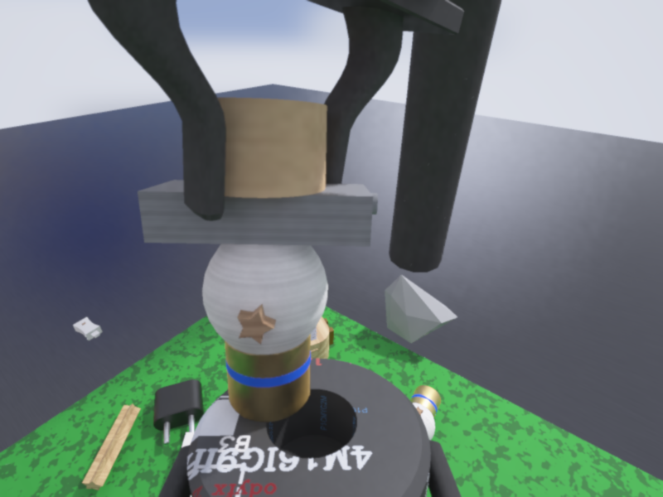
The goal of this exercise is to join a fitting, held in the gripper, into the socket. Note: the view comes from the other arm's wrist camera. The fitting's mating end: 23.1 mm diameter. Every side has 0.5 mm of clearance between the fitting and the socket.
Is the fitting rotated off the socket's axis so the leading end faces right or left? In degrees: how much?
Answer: Left, 1°
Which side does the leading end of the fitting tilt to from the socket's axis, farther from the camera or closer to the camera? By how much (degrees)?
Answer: 0°
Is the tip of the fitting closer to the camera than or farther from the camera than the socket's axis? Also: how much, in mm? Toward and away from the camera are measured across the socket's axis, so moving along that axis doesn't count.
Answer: Farther, 11 mm
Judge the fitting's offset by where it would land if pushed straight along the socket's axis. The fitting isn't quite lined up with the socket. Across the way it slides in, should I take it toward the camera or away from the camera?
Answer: toward
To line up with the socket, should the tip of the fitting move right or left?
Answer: Right
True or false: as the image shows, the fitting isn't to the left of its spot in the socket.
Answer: False
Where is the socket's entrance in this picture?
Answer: (312, 419)
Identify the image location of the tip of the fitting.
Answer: (270, 393)
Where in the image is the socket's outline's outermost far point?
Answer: (308, 389)
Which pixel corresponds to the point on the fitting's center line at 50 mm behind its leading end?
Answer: (265, 225)
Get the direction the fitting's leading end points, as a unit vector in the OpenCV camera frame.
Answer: [-0.03, 0.95, 0.30]
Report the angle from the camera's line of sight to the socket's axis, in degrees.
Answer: 47°
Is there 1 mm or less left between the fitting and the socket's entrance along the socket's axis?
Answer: Yes
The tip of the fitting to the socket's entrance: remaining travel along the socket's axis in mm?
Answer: 0 mm
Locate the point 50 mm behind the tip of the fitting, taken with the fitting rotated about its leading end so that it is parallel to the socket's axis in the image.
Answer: (260, 226)
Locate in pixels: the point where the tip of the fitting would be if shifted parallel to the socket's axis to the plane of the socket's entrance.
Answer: (270, 394)
